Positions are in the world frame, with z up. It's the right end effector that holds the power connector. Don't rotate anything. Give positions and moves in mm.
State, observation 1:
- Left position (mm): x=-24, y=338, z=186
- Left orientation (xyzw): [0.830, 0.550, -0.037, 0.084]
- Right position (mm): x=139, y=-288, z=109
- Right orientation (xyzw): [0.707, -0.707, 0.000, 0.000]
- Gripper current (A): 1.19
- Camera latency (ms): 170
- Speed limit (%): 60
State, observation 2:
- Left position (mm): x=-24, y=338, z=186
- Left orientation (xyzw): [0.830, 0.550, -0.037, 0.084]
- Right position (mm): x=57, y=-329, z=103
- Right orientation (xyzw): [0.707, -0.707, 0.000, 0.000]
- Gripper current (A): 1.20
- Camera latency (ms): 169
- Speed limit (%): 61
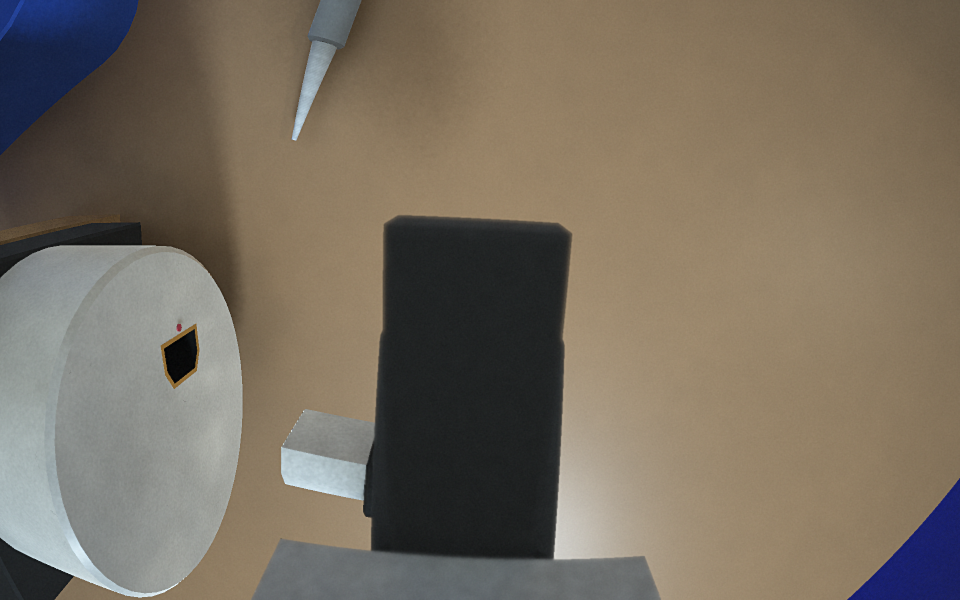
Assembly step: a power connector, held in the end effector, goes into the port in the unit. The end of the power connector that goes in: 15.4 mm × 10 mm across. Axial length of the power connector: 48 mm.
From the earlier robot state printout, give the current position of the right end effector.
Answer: x=57, y=-329, z=103

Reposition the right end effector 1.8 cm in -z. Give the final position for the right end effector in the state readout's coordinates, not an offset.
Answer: x=57, y=-329, z=85

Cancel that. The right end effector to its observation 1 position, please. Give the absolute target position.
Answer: x=139, y=-288, z=109
